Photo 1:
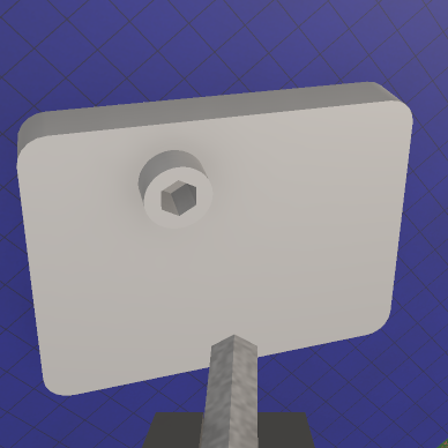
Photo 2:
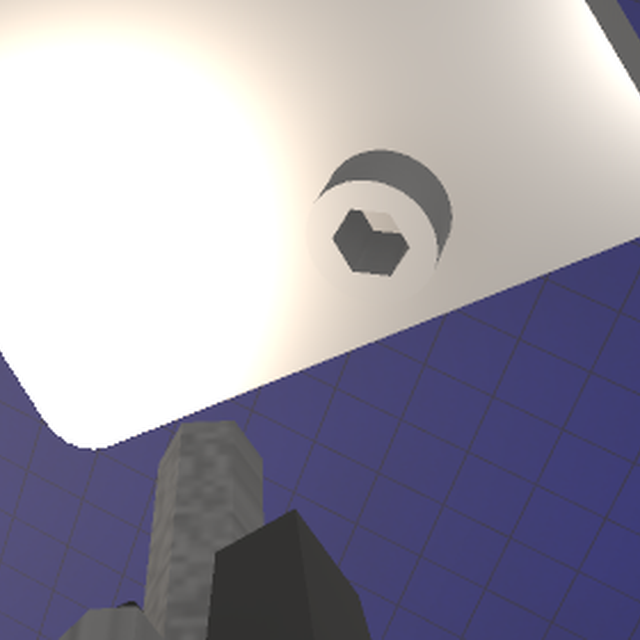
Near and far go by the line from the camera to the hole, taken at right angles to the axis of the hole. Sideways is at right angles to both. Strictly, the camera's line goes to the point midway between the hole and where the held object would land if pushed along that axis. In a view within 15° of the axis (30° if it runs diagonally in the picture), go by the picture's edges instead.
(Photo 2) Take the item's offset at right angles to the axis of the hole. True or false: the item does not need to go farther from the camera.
False
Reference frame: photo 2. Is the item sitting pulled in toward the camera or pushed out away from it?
Pulled in toward the camera, 1.9 mm.
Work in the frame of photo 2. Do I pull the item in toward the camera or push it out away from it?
Push it out away from the camera, 1.9 mm.
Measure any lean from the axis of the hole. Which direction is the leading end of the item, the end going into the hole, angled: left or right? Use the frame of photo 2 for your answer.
left
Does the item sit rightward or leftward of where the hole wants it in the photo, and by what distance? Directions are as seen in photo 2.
Leftward, 3.4 mm
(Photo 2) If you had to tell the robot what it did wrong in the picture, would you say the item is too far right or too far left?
I'd say it's too far left.
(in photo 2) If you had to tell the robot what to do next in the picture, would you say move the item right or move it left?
I'd say move it right.
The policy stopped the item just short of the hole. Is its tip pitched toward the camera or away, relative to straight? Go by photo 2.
Its tip is pitched away from the camera.
